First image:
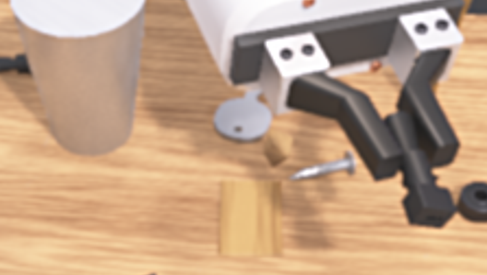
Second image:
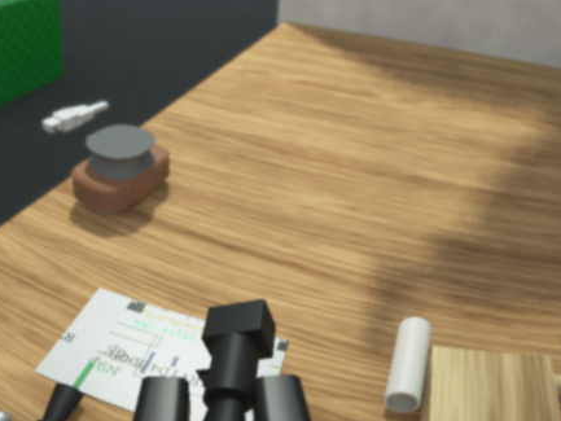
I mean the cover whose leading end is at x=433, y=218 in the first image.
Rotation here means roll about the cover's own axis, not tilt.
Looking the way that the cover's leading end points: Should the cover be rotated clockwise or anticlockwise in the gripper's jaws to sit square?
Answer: clockwise
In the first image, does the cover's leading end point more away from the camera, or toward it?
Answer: toward
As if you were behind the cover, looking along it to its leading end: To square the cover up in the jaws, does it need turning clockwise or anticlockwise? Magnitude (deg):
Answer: clockwise, 19°
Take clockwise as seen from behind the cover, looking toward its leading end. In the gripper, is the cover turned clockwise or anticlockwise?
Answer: anticlockwise
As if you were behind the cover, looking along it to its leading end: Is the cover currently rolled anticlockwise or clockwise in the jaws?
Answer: anticlockwise
